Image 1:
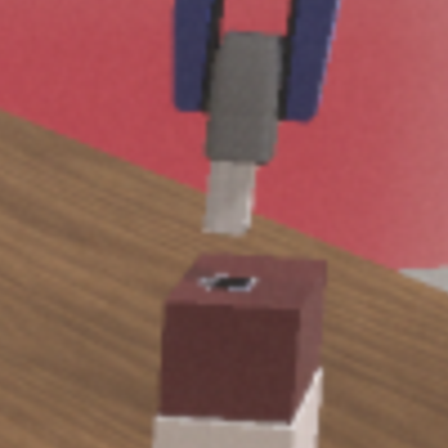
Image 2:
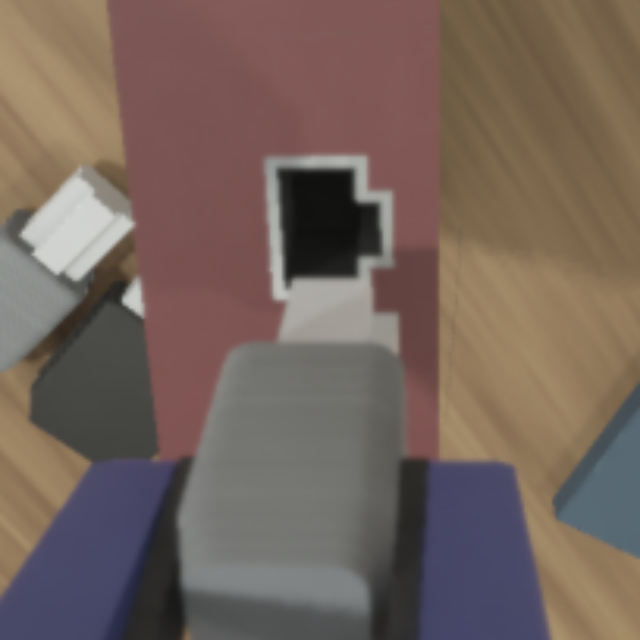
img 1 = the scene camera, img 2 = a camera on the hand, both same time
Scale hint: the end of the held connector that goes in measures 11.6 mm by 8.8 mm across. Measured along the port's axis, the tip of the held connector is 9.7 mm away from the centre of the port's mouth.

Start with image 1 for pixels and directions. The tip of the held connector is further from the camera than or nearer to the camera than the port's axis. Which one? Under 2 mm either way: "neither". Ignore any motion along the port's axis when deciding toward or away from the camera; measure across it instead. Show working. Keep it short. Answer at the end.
Image 1: tip at (230, 231), port at (231, 283)
Image 2: tip at (335, 337), port at (318, 229)
Let g be the gap along the axis, d the offset away from image 1's camera, and s the offset to the right in image 1
s ≈ -0.9 mm
In image 1 it looks 10.7 mm out along the axis: 0.98 g + 0.2 d = 10.7
In image 2 it looks 9.1 mm out along the axis: 0.38 g + 0.89 d + 0.26 s = 9.1
Solving: g = 9.6 mm, d = 6.4 mm
So: further
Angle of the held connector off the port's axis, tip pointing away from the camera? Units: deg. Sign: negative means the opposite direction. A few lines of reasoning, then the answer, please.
If it were straight, the held connector would be seen about 80° from end-on
It's seen about 82° from end-on
Its rear end leans 82 - 80 = 2° further from the camera, so its tip points nearer to the camera
So: -2
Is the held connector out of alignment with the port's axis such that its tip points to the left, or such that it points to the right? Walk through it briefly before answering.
Tip at (230, 231)
30 mm back along its center line: (247, 84)
If it were straight, that would be at (240, 84)
The difference has a component of 7.7 px to the right
At about 4.89 px/mm, that's 7.7 / 4.89 = 1.6 mm
Its rear end leans asin(1.6 / 30) = 3° that way, so its tip points to the left
So: left
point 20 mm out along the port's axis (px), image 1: (237, 186)
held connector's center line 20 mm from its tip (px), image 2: (312, 469)
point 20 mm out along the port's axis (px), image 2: (306, 327)
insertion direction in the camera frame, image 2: [-0.03, -0.49, 0.87]
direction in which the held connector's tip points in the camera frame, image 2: [0.02, -0.53, 0.85]
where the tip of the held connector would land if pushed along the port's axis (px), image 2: (339, 290)
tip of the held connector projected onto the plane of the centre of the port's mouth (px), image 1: (227, 277)
